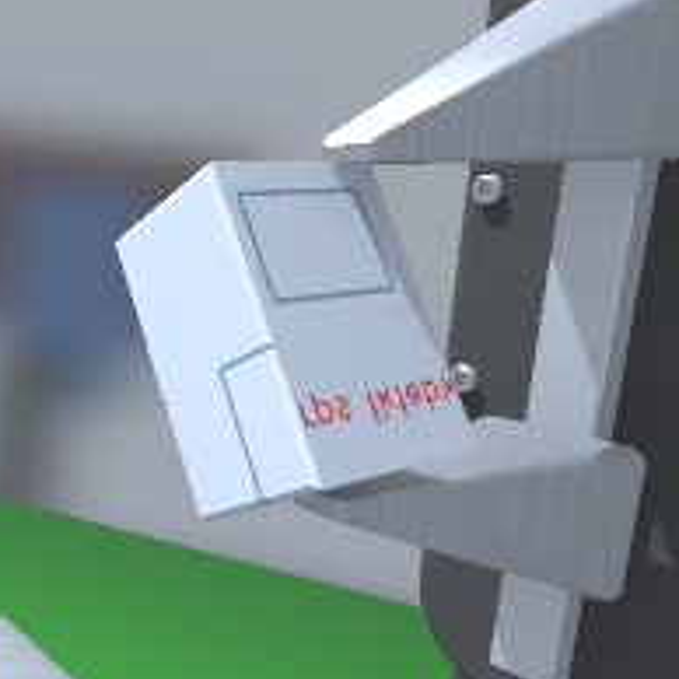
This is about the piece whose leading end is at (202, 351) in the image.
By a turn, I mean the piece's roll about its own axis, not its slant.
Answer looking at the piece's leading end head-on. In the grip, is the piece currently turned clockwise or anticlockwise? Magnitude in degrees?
29° anticlockwise

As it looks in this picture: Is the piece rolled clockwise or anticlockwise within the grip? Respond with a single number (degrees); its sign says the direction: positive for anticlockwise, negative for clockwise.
29

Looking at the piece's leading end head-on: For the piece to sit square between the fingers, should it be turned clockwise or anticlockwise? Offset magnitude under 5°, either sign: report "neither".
clockwise

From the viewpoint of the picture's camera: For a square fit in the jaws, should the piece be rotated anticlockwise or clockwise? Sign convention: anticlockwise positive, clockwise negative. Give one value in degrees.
-29
